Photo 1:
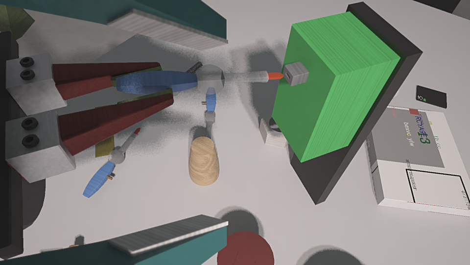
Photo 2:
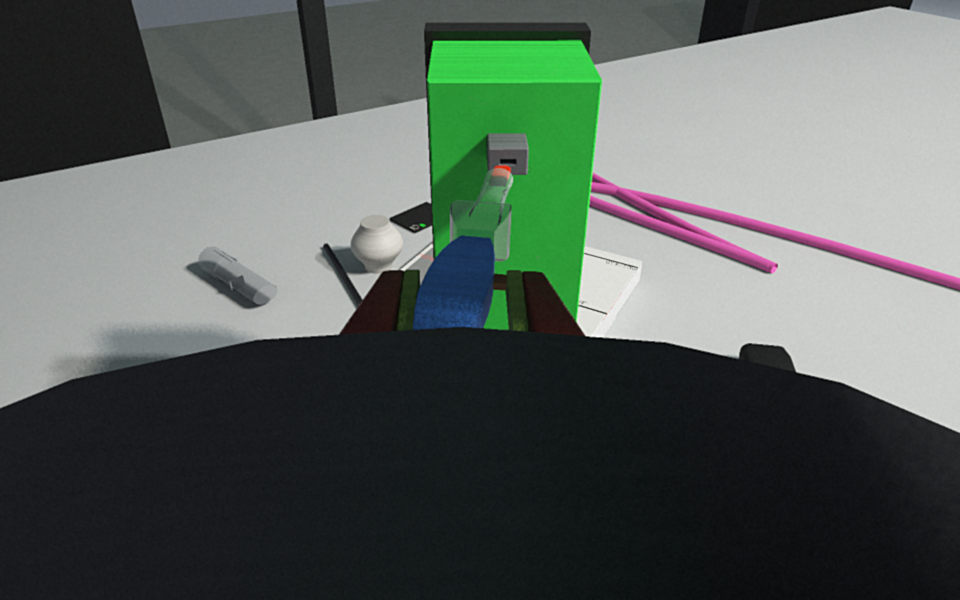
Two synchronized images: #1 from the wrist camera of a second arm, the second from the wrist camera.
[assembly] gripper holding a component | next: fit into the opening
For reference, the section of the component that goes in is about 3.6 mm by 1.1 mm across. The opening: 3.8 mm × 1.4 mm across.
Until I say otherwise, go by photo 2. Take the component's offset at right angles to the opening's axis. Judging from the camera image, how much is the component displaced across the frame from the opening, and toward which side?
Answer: 1 mm toward the left
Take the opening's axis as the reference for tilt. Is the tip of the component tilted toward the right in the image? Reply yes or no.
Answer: yes
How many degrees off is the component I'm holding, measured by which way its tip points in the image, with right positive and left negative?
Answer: 8°
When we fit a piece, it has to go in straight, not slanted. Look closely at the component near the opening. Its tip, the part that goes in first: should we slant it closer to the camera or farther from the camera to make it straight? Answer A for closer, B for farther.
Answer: A
